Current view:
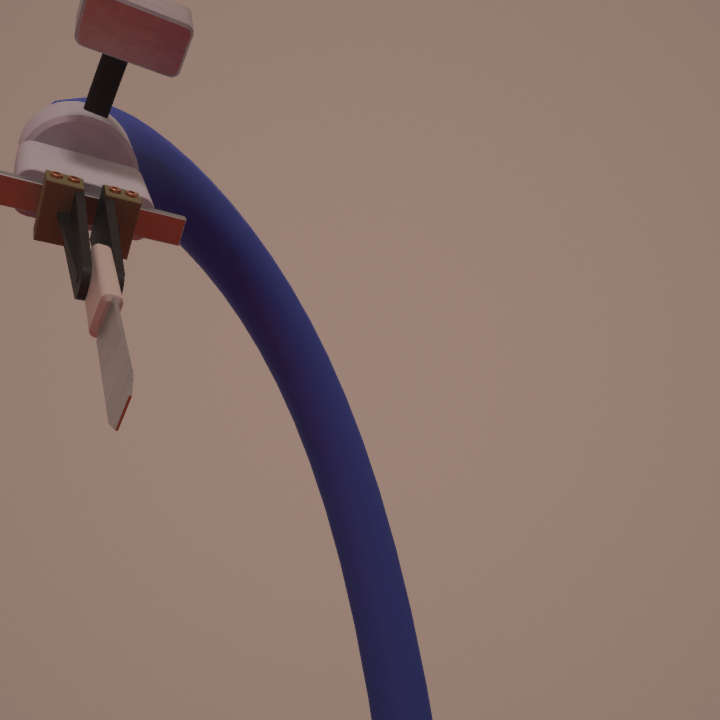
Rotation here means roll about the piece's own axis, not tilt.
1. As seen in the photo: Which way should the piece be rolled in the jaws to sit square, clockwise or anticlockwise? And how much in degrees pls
anticlockwise, 5 deg
